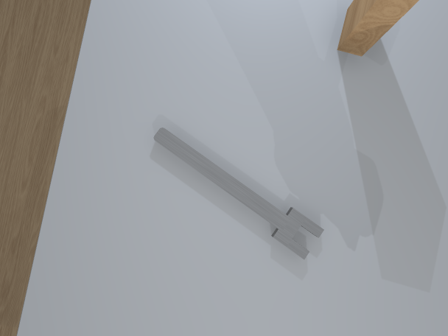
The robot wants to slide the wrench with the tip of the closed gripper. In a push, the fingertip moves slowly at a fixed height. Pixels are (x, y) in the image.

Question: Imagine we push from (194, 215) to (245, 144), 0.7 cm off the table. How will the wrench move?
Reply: It slides, and turns clockwise by about 35° (seen from above).
